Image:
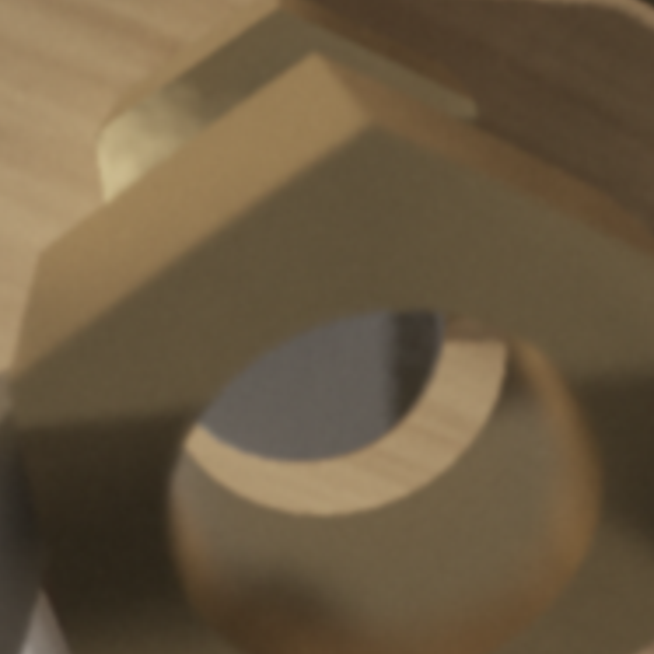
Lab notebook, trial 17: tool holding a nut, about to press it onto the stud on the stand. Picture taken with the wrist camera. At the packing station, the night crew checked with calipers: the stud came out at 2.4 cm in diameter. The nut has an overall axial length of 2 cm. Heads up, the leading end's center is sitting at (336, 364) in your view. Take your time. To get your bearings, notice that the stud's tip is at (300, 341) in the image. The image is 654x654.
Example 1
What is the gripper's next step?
Tilt the nut's back end 6° left, pivoting on its leading end. Shift the nut 2.5 mm left and 2.2 mm away from the camera. Then guide it straight on.
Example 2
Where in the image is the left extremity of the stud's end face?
(164, 354)
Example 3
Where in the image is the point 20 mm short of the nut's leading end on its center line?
(390, 513)
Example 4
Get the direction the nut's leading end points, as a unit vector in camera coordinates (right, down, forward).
[-0.17, -0.48, 0.86]
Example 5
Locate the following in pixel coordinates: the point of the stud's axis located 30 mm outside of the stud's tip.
(314, 556)
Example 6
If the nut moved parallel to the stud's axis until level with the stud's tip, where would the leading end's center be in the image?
(330, 312)
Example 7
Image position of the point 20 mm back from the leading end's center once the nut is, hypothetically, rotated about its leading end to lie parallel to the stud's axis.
(355, 515)
